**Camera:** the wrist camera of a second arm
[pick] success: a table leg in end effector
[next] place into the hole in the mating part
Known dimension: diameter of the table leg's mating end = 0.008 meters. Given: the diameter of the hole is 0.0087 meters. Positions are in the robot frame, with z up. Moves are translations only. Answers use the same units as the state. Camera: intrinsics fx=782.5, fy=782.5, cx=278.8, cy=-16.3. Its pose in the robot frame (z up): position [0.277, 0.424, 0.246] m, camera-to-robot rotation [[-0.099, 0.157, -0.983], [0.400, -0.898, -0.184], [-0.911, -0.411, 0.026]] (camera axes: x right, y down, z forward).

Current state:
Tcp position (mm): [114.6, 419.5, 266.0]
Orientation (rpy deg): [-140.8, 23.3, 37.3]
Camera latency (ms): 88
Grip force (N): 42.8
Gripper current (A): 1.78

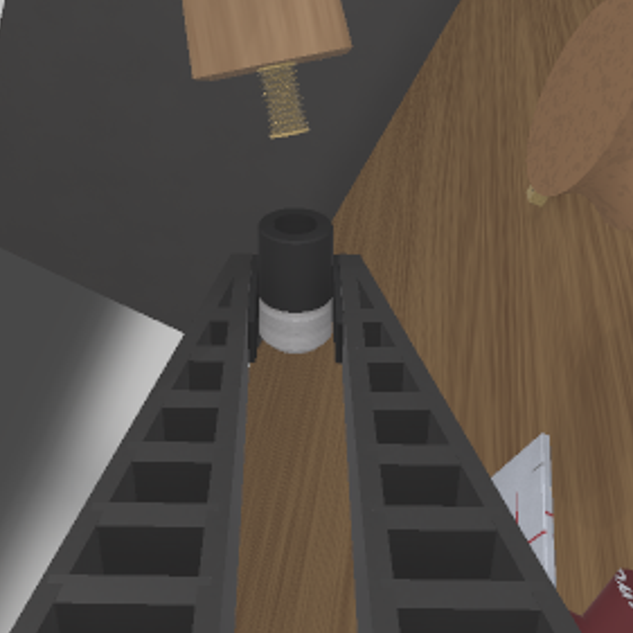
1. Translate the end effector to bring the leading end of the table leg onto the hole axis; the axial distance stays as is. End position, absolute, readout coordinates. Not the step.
[113.1, 419.9, 265.2]
